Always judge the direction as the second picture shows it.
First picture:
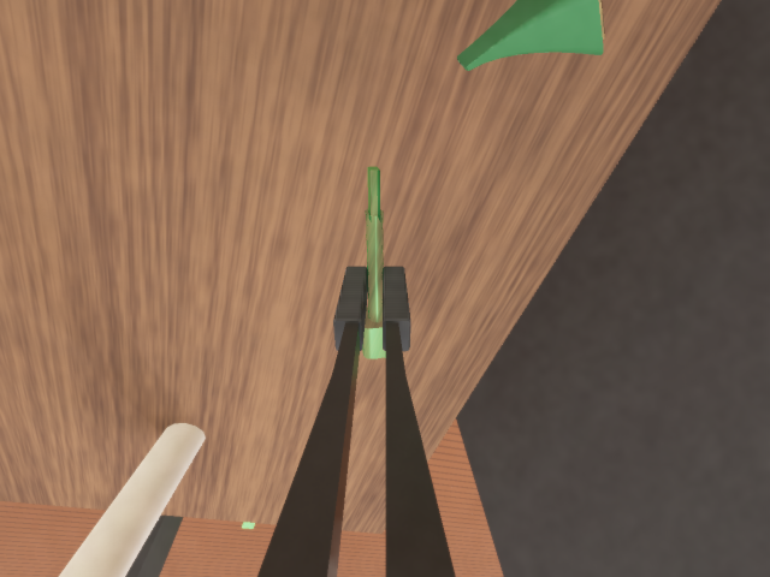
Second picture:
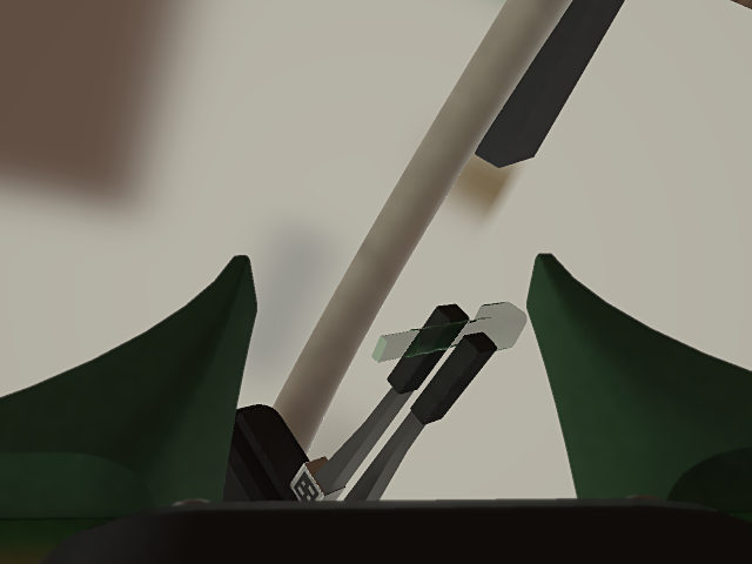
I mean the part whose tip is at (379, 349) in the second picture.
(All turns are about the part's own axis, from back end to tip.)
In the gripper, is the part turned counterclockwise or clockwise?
counterclockwise

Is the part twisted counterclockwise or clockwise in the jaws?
counterclockwise
